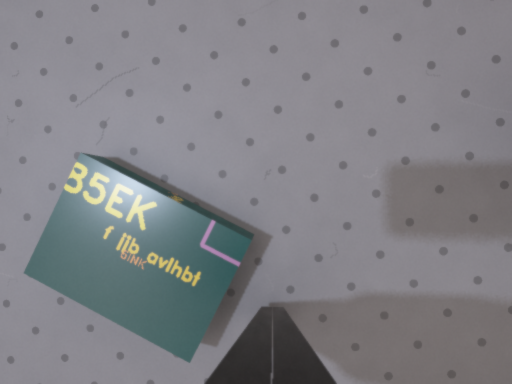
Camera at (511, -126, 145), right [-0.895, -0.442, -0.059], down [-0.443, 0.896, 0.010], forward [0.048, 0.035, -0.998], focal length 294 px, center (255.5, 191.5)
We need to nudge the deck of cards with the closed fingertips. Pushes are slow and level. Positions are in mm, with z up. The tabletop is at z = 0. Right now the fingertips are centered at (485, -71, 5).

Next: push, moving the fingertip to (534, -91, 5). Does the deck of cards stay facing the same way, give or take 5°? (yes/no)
no

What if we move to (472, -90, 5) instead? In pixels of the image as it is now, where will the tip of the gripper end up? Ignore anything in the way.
(313, 294)
